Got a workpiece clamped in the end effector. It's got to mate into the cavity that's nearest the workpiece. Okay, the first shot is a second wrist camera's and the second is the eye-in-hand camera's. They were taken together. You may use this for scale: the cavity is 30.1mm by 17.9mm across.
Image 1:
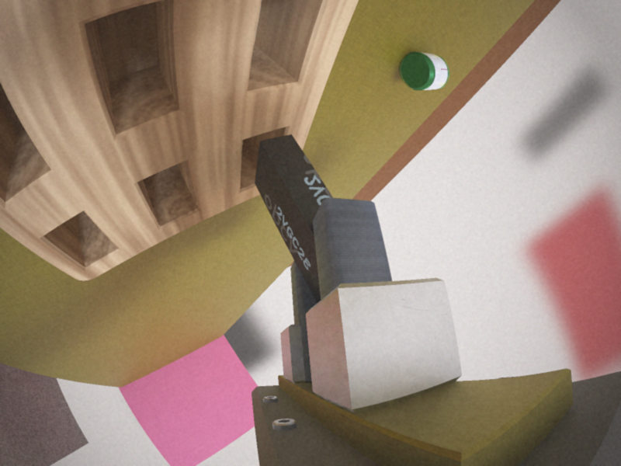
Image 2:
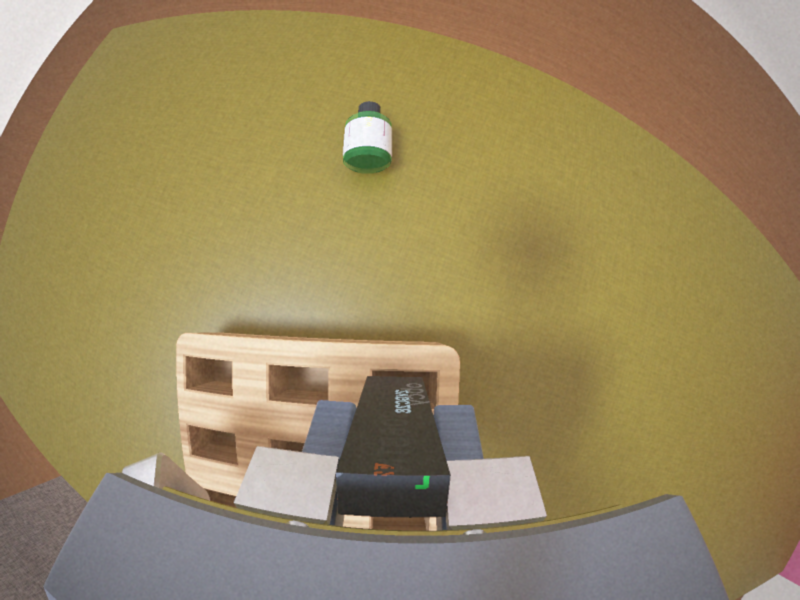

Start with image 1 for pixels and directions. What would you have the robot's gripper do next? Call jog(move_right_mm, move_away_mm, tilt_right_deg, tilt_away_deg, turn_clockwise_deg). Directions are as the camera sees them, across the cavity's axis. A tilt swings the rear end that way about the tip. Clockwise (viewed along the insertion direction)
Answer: jog(-3.3, 3.4, 6, 3, 0)

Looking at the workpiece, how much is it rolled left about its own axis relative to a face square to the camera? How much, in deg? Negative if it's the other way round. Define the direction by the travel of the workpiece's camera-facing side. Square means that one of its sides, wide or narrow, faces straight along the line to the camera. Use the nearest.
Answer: -26

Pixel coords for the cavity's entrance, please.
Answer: x=261, y=161

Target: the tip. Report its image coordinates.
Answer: x=271, y=160

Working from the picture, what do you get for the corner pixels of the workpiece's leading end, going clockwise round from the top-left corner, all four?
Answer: x=260, y=140, x=291, y=134, x=280, y=175, x=254, y=183

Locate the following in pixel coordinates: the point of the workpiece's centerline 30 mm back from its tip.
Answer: x=308, y=224

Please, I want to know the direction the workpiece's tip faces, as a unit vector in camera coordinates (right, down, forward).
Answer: [-0.47, -0.84, 0.28]

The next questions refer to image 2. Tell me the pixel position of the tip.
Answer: x=394, y=389

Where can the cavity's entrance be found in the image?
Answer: x=404, y=390

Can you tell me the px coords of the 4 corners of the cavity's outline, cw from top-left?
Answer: x=371, y=370, x=437, y=372, x=436, y=409, x=371, y=408

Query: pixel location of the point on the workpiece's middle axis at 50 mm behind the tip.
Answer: x=393, y=439

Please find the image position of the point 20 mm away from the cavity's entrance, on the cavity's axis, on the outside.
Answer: x=406, y=400

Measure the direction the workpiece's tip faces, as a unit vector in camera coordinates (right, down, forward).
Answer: [-0.02, -0.04, 1.00]

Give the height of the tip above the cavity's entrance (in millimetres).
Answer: 4 mm

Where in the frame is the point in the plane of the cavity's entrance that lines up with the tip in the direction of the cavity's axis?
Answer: x=394, y=387

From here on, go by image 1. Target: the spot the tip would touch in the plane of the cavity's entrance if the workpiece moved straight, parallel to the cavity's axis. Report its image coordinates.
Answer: x=266, y=152
